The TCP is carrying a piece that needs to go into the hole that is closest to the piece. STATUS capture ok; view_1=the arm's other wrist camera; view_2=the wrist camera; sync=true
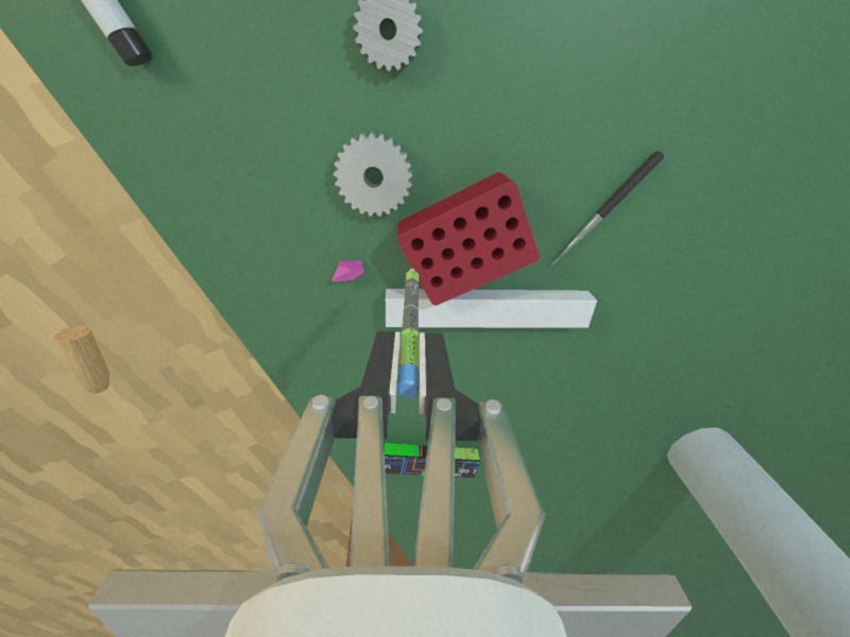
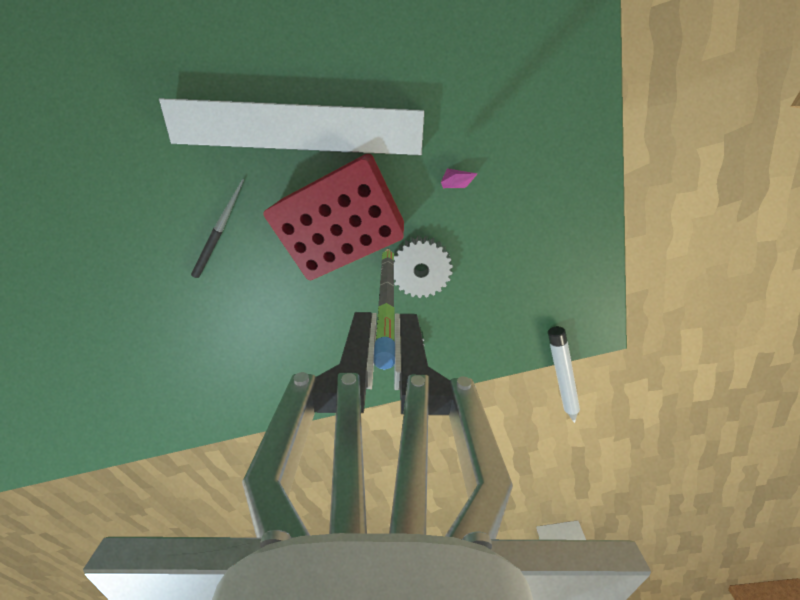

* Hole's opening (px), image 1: (417, 244)
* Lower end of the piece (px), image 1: (412, 268)
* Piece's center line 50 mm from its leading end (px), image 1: (410, 308)
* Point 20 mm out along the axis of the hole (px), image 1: (418, 254)
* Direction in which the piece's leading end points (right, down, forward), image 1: [-0.02, -0.51, 0.86]
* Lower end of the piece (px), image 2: (388, 249)
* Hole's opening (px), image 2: (384, 231)
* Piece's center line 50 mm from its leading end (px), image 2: (386, 285)
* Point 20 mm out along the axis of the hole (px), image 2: (383, 240)
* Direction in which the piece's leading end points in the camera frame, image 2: [-0.02, -0.51, 0.86]
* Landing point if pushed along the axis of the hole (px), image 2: (391, 229)
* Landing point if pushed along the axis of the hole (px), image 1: (410, 246)
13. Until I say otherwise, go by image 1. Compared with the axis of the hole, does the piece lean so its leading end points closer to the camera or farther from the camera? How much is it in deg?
Farther, 1.1°
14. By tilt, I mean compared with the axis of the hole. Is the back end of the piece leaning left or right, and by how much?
Left, 2.2°
